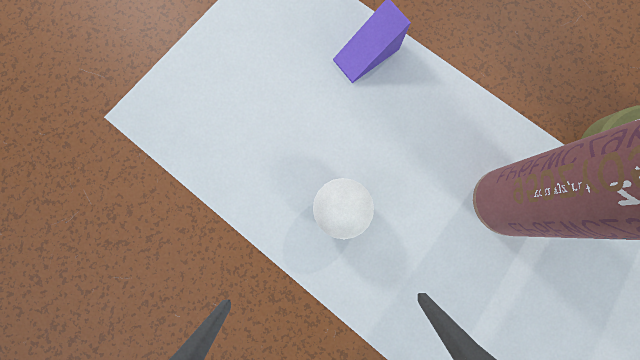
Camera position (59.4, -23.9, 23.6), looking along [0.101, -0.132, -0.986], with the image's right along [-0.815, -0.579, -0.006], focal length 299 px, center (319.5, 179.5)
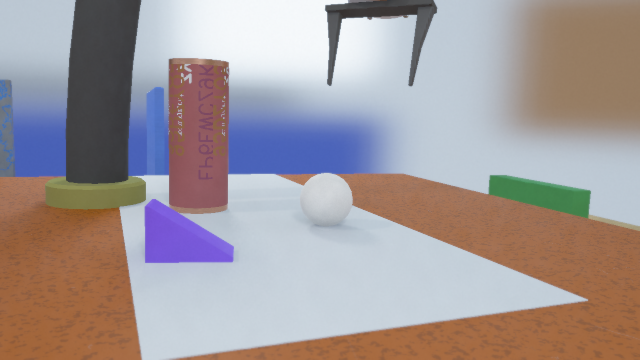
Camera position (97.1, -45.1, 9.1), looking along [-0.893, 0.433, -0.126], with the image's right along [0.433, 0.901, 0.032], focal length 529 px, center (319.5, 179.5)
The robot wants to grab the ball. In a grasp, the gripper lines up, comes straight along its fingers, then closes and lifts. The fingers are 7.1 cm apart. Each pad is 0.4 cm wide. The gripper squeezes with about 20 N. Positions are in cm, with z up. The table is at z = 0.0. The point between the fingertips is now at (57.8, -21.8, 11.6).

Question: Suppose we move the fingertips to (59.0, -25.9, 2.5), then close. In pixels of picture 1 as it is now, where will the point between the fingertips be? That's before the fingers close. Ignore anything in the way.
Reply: (343, 209)

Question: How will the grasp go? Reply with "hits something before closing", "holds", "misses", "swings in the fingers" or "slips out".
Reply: holds

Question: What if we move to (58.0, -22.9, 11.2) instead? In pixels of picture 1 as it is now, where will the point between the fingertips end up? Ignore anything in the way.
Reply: (336, 272)

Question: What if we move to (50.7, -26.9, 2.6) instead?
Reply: (452, 269)
